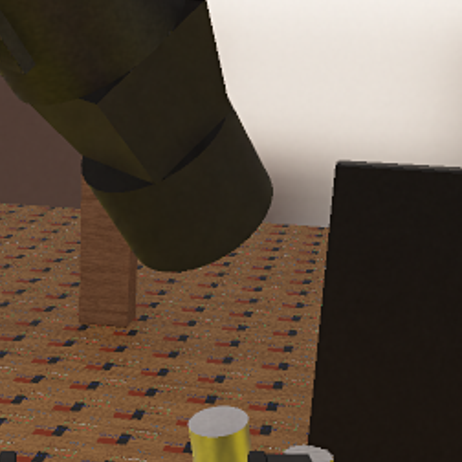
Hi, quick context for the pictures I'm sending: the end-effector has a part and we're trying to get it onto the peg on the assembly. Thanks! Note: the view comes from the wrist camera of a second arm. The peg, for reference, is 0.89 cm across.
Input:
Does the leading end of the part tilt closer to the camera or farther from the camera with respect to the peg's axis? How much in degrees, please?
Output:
farther, 19°
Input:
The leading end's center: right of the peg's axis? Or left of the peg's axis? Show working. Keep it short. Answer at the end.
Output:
Leading end at (201, 216), peg at (218, 421)
Gap along the axis ≈ 31.7 mm
Pushed straight on, it lands at (228, 418)
Its miss has a component of 10.4 px right
Scale that way ≈ 6.81 px/mm
Offset = 10.4 / 6.81 = 1.5 mm
Final answer: right
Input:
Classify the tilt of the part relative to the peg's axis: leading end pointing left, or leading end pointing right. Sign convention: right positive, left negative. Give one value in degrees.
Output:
18
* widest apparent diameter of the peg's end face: 60 px
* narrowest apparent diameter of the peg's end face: 30 px
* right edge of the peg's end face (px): (248, 417)
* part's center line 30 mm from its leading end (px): (96, 38)
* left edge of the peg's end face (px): (188, 424)
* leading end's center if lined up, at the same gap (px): (190, 219)
